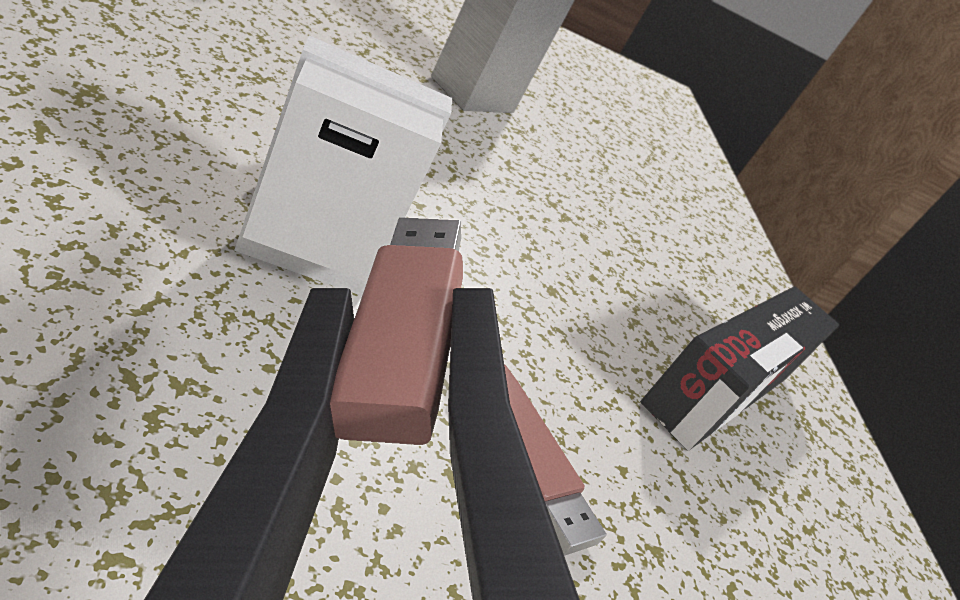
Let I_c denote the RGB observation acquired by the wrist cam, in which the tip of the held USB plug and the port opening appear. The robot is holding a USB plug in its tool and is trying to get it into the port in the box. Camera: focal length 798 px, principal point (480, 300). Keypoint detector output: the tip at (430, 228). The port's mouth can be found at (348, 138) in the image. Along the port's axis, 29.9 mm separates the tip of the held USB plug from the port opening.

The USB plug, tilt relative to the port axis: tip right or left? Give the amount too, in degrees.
5° right
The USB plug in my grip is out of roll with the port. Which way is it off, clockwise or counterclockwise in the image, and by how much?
Counterclockwise, by 25°.
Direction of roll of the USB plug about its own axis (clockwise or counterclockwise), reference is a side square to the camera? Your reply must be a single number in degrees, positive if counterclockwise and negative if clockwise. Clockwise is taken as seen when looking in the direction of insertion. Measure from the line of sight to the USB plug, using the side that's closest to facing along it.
14
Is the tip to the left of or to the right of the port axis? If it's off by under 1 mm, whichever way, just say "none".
Right
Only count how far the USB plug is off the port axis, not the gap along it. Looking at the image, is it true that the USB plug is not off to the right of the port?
No
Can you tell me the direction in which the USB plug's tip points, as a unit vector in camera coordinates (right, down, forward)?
[0.09, -0.61, 0.79]
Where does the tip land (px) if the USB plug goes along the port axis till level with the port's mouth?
(436, 153)
